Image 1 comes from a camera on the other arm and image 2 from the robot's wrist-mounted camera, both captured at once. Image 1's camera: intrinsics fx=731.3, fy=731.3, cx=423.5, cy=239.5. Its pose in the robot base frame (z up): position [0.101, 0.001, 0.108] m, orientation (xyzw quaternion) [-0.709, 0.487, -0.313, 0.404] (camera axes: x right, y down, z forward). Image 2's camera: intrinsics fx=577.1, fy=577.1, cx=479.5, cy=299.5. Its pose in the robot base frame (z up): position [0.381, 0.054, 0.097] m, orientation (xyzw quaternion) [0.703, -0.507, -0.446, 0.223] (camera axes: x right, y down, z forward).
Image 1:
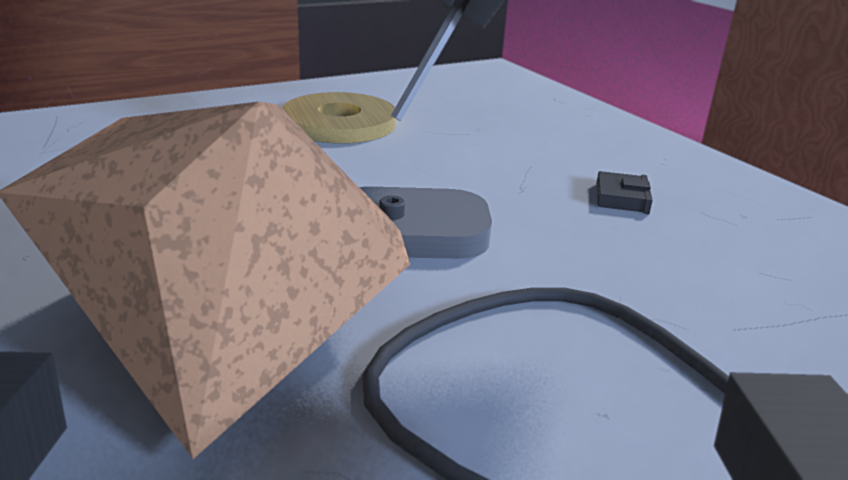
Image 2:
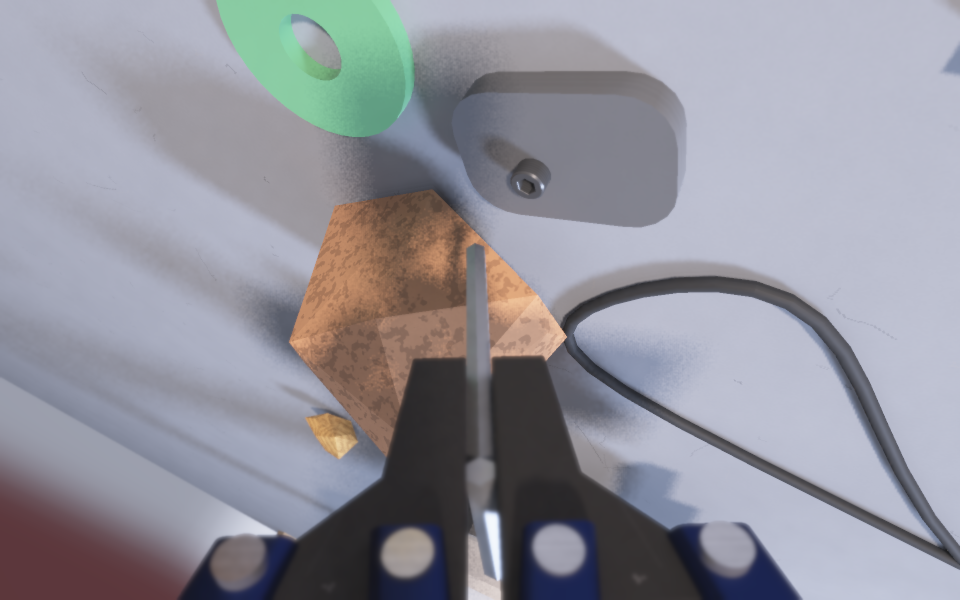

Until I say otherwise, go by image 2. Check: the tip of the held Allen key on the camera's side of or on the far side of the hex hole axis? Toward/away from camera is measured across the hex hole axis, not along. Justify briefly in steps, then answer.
Image 2: leading end at (475, 251), hex hole at (526, 186)
Image 1: leading end at (395, 118), hex hole at (392, 200)
Let g be the gap along the axis, d the offset away from image 2's camera, and s the offset to the right in image 2
s ≈ -2.7 mm
In image 2 it looks 14.8 mm out along the axis: 0.74 g + 0.67 d + 0.01 s = 14.8
In image 1 it looks 24.0 mm out along the axis: 0.9 g - 0.37 d - 0.23 s = 24.0
Solving: g = 24.1 mm, d = -4.5 mm
So: camera's side

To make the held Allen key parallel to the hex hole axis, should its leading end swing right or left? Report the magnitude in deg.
right, 16°

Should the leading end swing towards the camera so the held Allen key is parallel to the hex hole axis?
yes

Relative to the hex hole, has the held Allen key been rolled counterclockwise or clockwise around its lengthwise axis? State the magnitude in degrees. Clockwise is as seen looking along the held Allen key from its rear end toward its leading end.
clockwise, 5°

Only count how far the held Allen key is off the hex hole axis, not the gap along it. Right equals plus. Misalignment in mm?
-2.7 mm

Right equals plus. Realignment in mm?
2.7 mm
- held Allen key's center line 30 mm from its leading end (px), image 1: (448, 26)
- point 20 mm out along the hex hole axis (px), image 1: (394, 137)
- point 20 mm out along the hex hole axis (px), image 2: (489, 254)
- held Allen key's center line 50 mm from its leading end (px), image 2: (481, 471)
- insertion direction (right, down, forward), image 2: [0.40, -0.77, 0.50]
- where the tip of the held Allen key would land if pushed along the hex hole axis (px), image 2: (522, 167)
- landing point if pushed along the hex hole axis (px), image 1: (393, 192)

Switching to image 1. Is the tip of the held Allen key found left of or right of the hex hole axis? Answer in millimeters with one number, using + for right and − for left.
0.2

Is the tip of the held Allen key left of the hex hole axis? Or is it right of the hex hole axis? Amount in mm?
right, 0.2 mm
